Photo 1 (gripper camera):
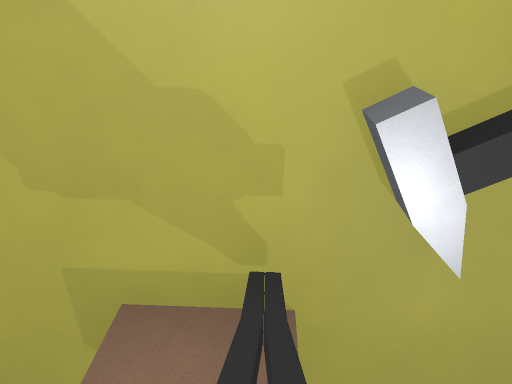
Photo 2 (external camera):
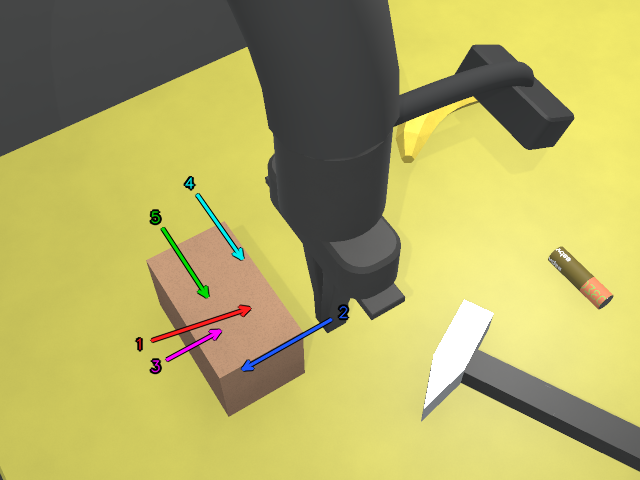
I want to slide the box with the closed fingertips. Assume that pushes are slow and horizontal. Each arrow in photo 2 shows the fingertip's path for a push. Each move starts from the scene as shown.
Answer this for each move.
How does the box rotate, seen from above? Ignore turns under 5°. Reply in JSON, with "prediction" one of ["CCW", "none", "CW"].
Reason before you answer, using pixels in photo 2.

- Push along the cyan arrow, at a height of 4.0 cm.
Center of mass: (226, 317)
Path: (197, 195) to (241, 258)
Looking along the push, its line passes 2.8 cm left of the center of mass.
Pushing on the left turns it clockwise.
Answer: {"prediction": "CW"}

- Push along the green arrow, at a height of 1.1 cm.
Center of mass: (226, 317)
Path: (163, 228) to (206, 296)
The line of the push goes through the center of mass.
That leaves almost no lever to turn it.
Answer: {"prediction": "none"}
